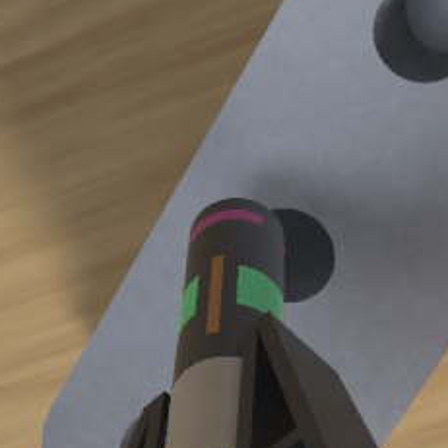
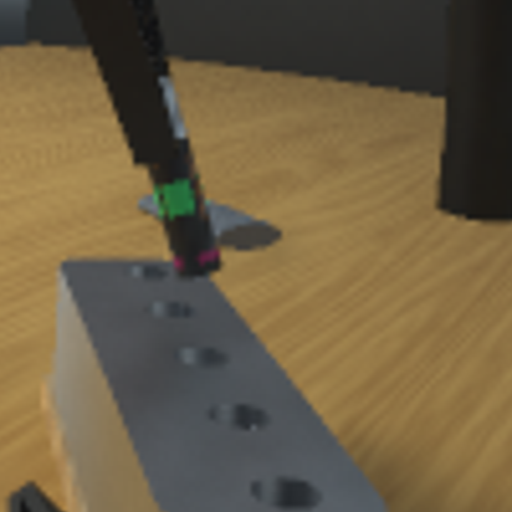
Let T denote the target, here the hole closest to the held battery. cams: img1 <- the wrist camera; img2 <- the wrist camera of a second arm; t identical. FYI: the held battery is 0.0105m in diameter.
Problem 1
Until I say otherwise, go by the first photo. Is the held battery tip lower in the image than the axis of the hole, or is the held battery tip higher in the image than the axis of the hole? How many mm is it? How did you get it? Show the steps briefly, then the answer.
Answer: Leading end at (236, 237), hole at (286, 255)
Gap along the axis ≈ 9.2 mm
Pushed straight in, it lands at (255, 218)
Its miss has a component of 35.2 px up in the image
Scale that way ≈ 8.25 px/mm
Offset = 35.2 / 8.25 = 4.3 mm
Answer: Higher, 4.3 mm

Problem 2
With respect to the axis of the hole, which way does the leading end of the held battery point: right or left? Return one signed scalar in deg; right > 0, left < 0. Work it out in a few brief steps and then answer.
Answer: Leading end at (236, 237)
30 mm back along its center line: (227, 400)
If it were straight, that would be at (158, 316)
The difference has a component of 64.2 px right
At about 10.6 px/mm, that's 64.2 / 10.6 = 6.1 mm
Its rear end leans asin(6.1 / 30) = 12° that way, so its leading end points left
Answer: -12

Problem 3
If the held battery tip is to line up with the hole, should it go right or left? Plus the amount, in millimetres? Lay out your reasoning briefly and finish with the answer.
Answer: Leading end at (236, 237), hole at (286, 255)
Gap along the axis ≈ 9.2 mm
Pushed straight in, it lands at (255, 218)
Its miss has a component of 31.6 px left
Scale that way ≈ 8.33 px/mm
Offset = 31.6 / 8.33 = 3.8 mm
Answer: Right, 3.8 mm

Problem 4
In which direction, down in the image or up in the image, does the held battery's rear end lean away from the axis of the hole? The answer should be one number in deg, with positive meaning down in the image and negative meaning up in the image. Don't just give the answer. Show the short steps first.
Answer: Leading end at (236, 237)
30 mm back along its center line: (227, 400)
If it were straight, that would be at (158, 316)
The difference has a component of 85.2 px down in the image
At about 10.41 px/mm, that's 85.2 / 10.41 = 8.2 mm
Its rear end leans asin(8.2 / 30) = 16° that way, so its leading end points up in the image
Answer: 16
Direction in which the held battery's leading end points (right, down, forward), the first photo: [0.03, -0.48, 0.88]
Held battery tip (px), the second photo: (200, 273)
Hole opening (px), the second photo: (171, 309)
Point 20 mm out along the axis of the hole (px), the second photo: (178, 223)
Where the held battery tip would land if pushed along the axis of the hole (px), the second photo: (196, 312)

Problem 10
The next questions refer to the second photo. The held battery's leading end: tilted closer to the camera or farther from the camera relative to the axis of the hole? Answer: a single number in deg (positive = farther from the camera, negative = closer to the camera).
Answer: -4

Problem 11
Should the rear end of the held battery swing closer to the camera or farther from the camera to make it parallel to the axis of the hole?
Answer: Closer

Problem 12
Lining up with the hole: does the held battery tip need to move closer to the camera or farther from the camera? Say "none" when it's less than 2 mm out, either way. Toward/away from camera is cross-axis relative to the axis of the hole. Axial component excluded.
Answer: none
